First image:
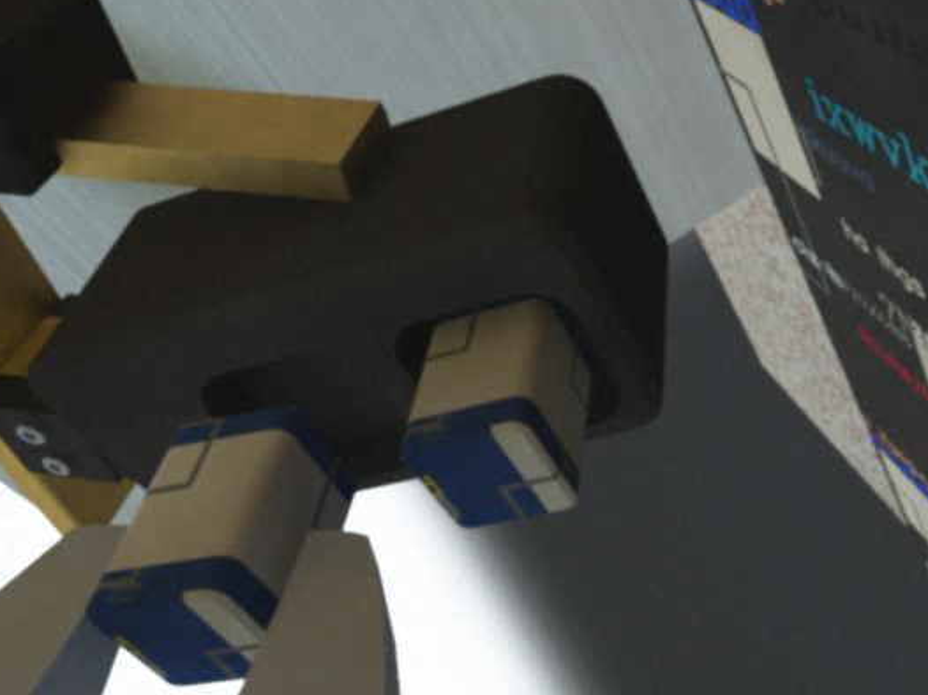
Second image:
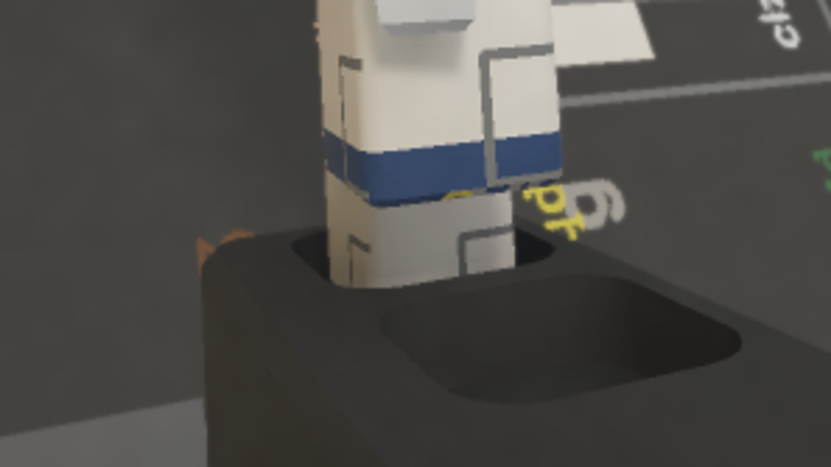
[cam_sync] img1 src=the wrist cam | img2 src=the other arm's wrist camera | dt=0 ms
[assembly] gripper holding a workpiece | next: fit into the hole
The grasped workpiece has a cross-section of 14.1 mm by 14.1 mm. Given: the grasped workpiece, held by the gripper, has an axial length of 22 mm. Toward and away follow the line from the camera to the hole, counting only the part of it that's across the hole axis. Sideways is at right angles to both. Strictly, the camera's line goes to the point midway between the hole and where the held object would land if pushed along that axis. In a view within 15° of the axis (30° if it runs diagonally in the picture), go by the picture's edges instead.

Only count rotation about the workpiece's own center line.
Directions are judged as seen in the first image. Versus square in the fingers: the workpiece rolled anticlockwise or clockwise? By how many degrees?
Anticlockwise, 16.5°
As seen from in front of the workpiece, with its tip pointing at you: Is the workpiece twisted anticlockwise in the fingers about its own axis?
No
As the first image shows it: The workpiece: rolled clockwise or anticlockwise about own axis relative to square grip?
Anticlockwise
